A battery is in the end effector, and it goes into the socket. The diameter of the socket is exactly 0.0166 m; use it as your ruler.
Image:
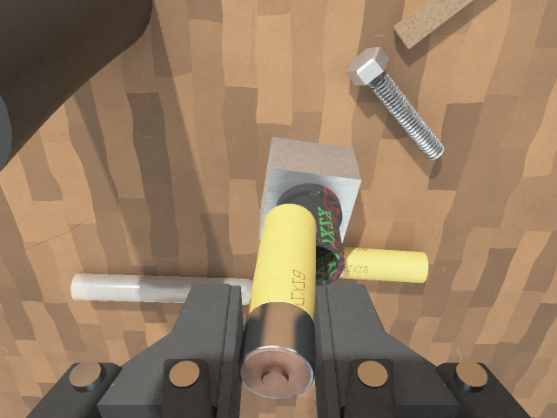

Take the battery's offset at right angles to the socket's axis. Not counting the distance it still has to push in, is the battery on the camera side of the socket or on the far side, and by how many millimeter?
On the camera side, 25.5 mm.
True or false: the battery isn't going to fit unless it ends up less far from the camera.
False
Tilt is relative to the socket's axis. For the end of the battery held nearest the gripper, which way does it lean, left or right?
left
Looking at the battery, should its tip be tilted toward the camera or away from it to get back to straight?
toward
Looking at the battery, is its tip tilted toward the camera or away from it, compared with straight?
away
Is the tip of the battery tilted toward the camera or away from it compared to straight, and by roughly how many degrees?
Away from the camera, 5°
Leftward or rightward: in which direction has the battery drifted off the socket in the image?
Leftward
